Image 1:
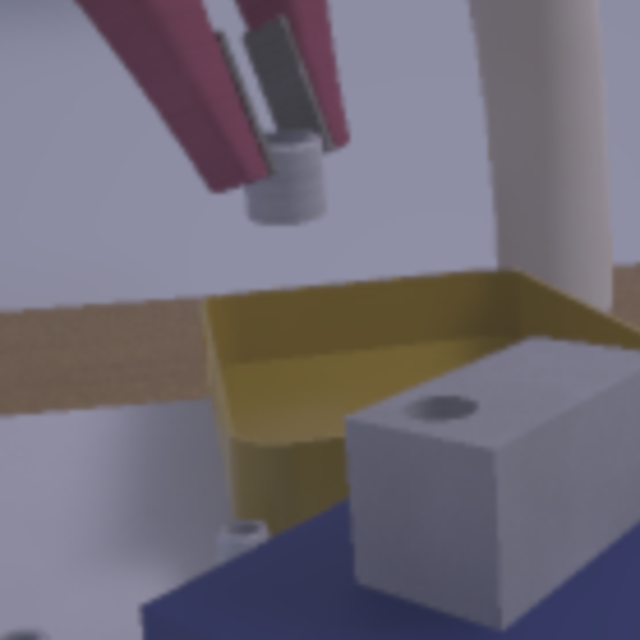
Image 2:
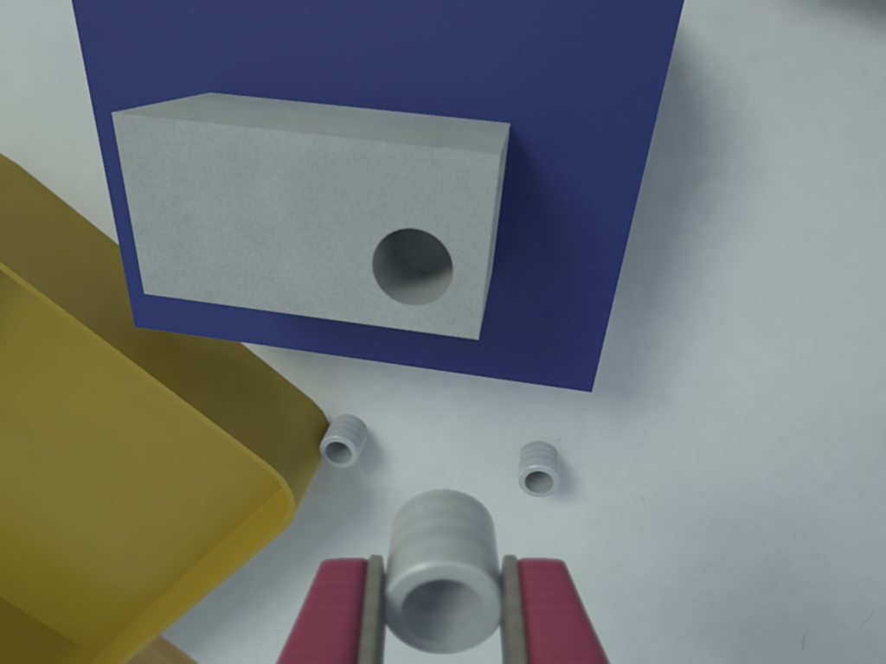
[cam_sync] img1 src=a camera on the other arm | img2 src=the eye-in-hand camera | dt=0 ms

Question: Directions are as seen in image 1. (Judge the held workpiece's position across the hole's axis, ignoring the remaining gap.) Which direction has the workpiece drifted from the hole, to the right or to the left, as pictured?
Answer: It has drifted to the left.

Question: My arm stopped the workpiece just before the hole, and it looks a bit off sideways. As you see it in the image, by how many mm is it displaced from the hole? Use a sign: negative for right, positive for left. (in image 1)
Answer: +28 mm

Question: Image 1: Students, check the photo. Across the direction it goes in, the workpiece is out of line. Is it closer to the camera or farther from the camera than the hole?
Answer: Farther

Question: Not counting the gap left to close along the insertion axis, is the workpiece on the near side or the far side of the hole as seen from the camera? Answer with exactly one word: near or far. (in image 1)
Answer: far

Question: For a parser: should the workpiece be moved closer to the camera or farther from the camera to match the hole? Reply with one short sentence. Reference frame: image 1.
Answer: It should be moved closer to the camera.

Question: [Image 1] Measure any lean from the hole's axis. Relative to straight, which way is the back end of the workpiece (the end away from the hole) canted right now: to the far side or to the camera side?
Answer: Camera side
